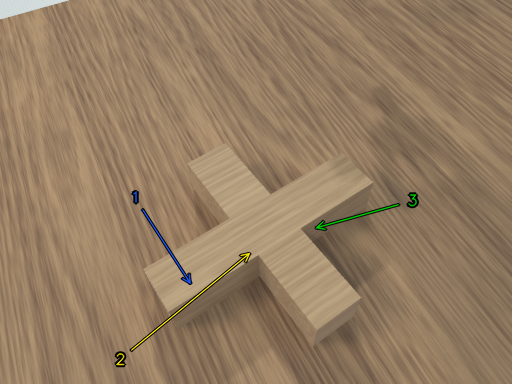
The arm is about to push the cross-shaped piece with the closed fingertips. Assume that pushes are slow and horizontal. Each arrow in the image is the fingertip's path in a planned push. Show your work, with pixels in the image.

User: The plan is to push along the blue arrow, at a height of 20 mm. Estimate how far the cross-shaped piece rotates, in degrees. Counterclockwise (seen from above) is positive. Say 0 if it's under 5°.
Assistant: Center of mass: [265, 235]
Path: [142, 209] to [190, 283]
Looking along the push, its line passes 53 mm right of the center of mass.
Pushing on the right turns it counterclockwise.
Answer: 19
